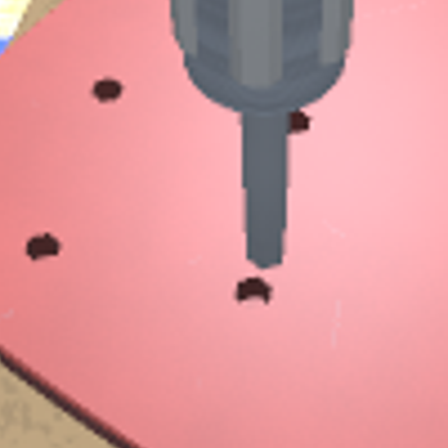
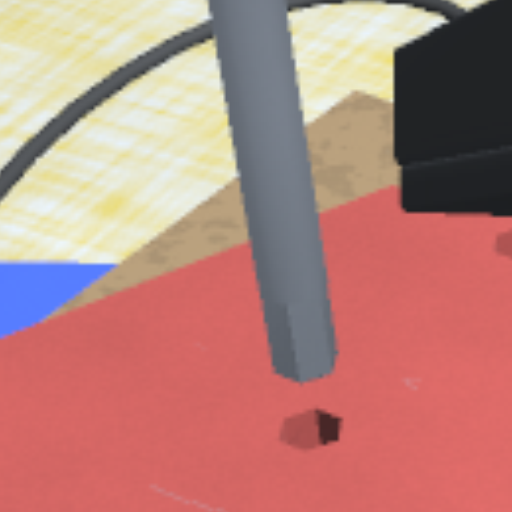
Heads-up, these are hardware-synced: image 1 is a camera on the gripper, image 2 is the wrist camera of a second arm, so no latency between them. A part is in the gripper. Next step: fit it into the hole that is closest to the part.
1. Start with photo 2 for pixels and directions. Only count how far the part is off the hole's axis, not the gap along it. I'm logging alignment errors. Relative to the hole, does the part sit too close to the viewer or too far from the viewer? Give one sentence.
It sits too close to the viewer.
